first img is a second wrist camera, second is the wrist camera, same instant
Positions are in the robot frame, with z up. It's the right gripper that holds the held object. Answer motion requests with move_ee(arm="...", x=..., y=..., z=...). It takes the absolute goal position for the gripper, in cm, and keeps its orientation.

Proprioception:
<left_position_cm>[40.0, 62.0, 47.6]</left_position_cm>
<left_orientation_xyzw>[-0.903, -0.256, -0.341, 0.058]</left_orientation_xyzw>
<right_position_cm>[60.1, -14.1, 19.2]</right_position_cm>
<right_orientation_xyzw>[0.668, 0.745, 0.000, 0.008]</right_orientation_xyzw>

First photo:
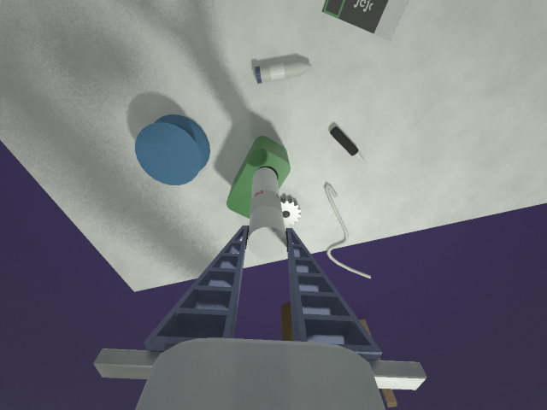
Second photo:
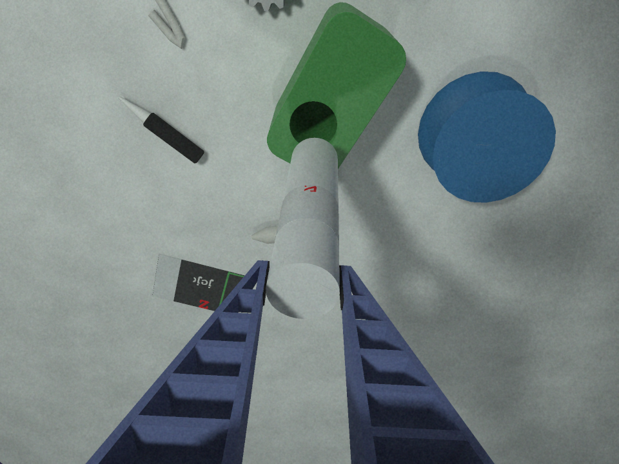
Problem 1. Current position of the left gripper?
[40.0, 62.0, 47.6]
